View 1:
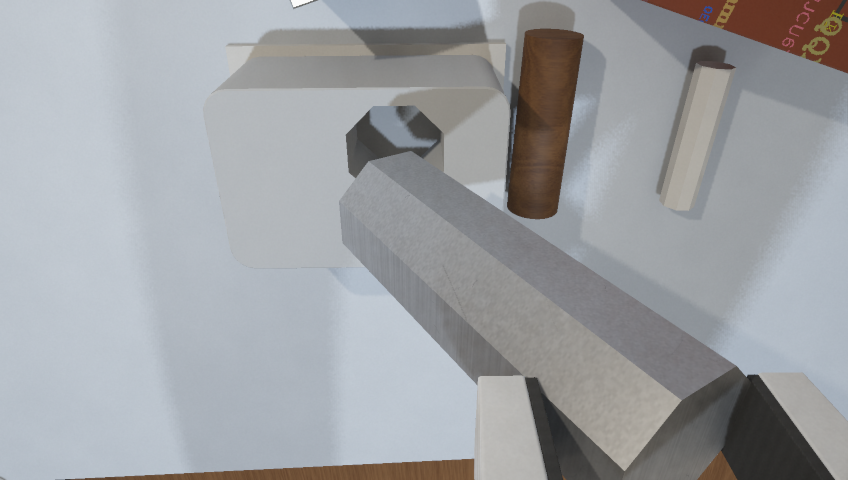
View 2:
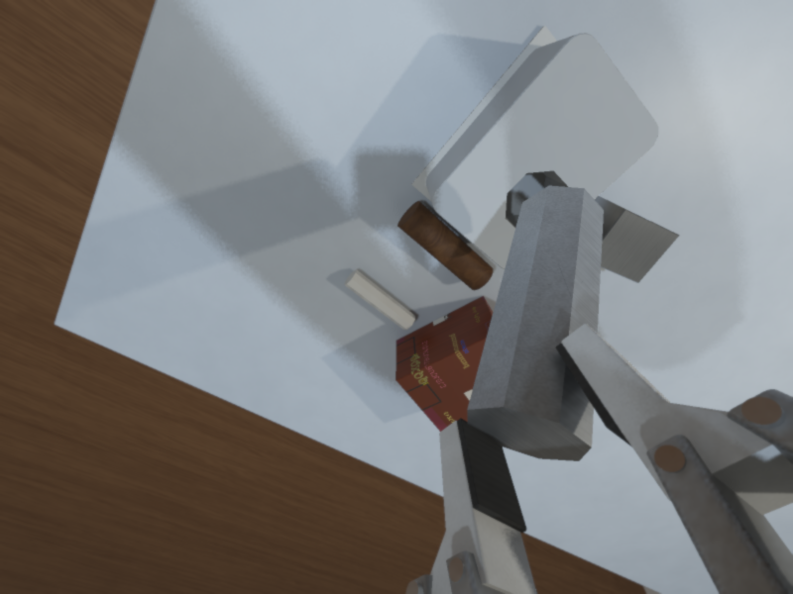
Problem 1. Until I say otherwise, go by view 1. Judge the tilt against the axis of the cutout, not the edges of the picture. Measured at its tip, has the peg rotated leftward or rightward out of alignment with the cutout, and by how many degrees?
Leftward, 32°
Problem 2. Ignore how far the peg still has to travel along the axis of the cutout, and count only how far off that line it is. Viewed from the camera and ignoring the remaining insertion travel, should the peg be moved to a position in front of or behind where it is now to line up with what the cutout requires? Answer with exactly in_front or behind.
in_front
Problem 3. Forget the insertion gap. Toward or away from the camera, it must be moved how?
Toward the camera
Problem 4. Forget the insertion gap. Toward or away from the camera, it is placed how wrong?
Too far away from the camera
